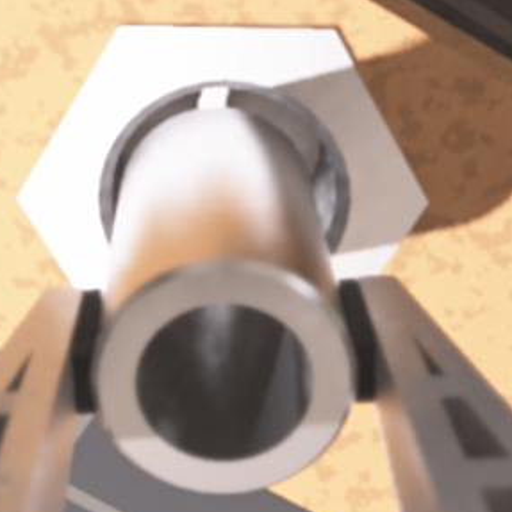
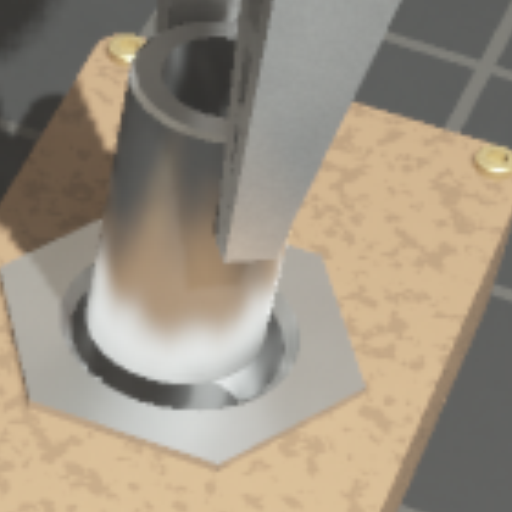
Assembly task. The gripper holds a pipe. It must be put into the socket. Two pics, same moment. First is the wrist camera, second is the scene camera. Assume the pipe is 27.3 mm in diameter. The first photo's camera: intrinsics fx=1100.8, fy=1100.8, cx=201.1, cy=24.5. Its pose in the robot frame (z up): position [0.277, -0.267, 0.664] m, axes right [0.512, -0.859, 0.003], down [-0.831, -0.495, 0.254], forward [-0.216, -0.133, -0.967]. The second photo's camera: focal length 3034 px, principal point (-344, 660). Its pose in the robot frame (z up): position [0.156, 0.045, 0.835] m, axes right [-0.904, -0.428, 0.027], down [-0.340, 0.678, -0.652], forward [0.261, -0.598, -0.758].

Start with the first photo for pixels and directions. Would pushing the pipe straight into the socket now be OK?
Yes. It's lined up and straight, so guide it straight in.
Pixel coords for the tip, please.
(216, 197)
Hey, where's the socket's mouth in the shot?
(223, 200)
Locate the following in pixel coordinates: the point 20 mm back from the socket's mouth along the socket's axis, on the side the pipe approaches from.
(227, 264)
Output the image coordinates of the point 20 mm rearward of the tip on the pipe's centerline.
(219, 262)
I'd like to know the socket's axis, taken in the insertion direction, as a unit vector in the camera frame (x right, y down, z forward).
[0.00, -0.25, 0.97]
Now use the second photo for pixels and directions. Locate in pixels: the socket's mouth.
(179, 326)
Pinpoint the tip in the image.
(175, 322)
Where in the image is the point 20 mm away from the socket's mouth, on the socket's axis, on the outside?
(200, 227)
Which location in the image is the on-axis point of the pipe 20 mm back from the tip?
(195, 222)
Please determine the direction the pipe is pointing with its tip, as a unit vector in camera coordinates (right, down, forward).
[-0.02, 0.65, 0.76]
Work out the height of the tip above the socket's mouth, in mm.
1.9 mm
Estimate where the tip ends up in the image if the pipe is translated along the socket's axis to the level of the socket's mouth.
(173, 331)
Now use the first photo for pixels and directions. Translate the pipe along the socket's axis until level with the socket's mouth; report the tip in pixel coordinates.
(216, 192)
